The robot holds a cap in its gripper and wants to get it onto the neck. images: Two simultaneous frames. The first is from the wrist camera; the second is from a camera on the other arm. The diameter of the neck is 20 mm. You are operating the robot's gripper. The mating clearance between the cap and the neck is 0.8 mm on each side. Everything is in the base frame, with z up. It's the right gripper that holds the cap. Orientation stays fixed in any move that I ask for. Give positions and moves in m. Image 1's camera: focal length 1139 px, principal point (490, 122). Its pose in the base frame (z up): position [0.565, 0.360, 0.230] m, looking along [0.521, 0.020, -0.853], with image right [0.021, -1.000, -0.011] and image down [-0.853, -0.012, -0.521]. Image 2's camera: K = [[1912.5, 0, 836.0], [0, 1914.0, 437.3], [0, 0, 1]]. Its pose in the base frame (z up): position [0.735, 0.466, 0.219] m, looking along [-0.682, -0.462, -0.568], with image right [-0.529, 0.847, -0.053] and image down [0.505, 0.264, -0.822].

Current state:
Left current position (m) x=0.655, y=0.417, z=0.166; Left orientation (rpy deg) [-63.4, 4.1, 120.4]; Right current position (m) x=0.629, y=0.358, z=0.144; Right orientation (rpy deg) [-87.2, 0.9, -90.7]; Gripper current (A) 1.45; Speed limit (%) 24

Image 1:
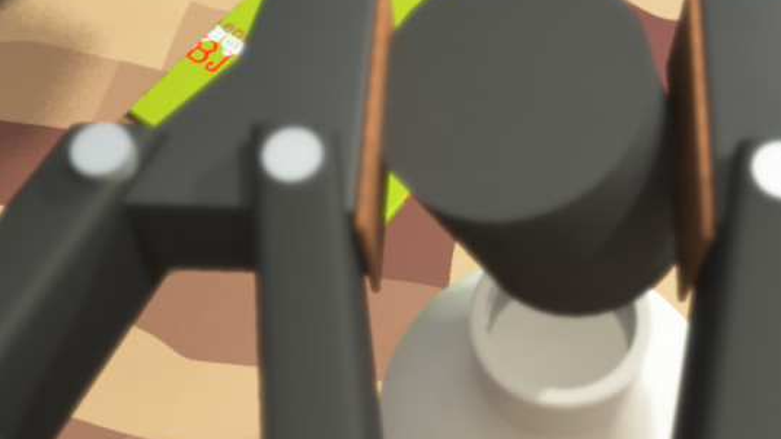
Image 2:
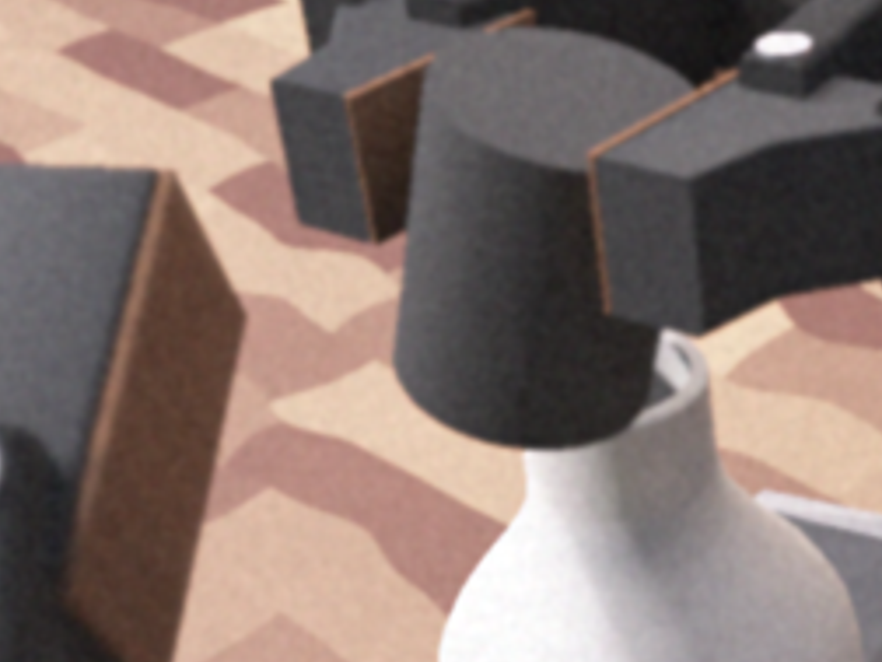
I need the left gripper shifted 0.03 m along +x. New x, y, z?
x=0.685, y=0.417, z=0.166
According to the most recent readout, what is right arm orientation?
[-87.2, 0.9, -90.7]
